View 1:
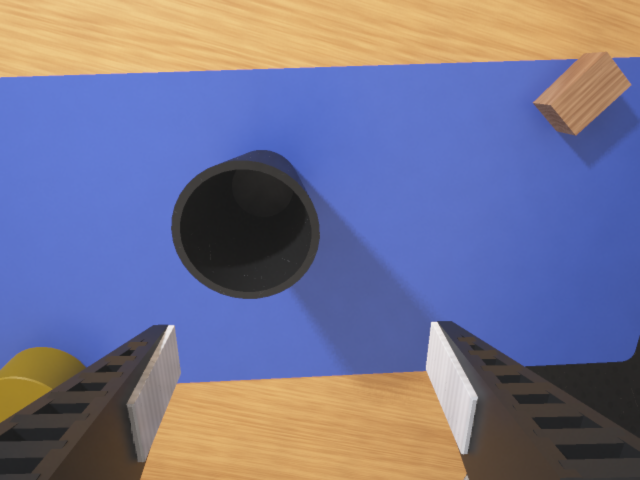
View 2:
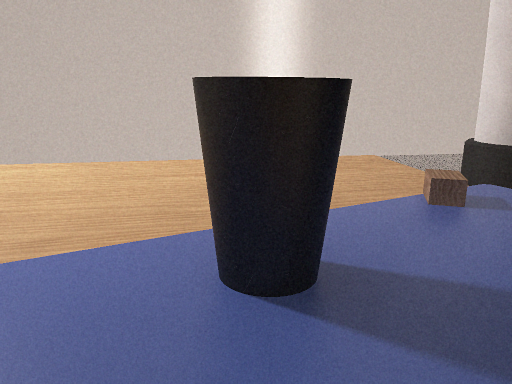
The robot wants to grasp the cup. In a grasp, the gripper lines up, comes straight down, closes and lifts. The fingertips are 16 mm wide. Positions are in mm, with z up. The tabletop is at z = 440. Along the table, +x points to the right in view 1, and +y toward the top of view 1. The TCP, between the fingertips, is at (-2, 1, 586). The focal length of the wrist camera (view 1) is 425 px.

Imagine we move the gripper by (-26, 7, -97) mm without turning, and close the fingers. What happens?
It's held firmly, and lifts cleanly.
